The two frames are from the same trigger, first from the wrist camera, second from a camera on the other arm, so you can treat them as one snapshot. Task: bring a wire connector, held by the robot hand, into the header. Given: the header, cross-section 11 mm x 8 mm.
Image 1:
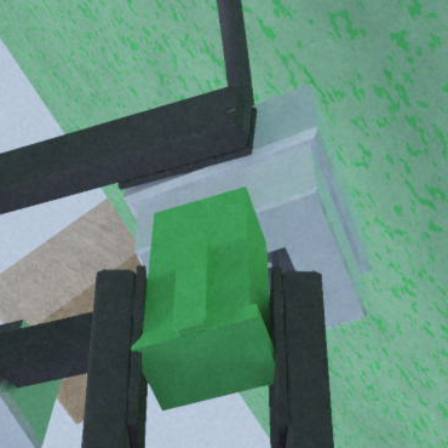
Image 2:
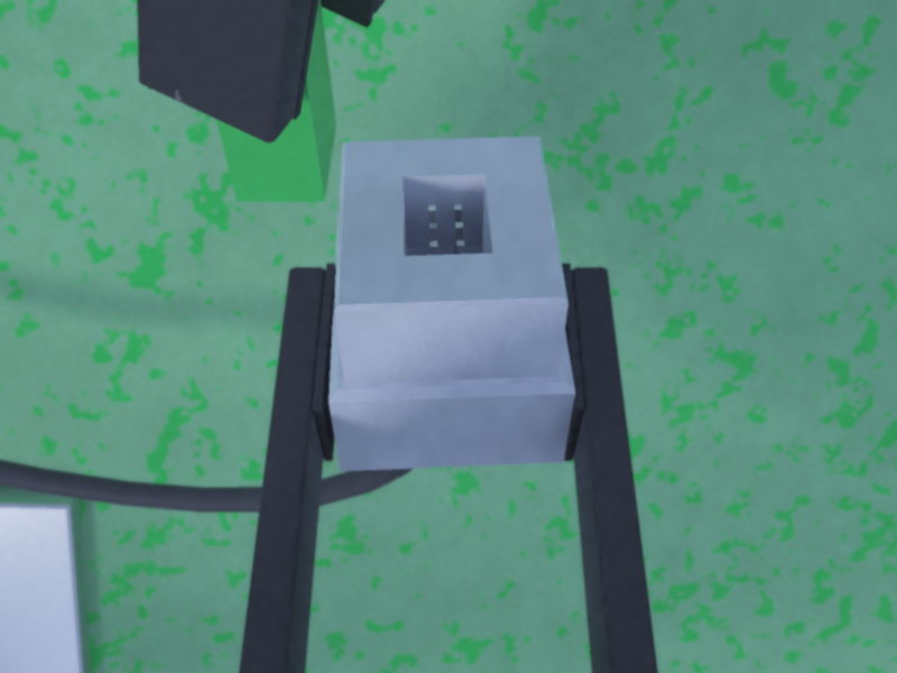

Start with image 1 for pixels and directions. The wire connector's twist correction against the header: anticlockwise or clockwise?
The twist correction is anticlockwise.
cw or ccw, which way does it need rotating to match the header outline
ccw
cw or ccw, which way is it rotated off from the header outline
cw
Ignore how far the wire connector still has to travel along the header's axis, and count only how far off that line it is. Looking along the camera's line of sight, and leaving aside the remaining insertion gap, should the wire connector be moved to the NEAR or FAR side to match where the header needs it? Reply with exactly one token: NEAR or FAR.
FAR
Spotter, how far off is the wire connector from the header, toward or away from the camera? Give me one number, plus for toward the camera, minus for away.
+13.0 mm
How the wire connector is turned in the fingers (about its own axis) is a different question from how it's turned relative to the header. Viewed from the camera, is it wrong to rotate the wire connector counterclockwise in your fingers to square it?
Yes
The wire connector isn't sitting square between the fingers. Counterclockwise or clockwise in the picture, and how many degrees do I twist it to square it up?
Clockwise, 19.4°
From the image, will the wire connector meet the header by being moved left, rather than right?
No
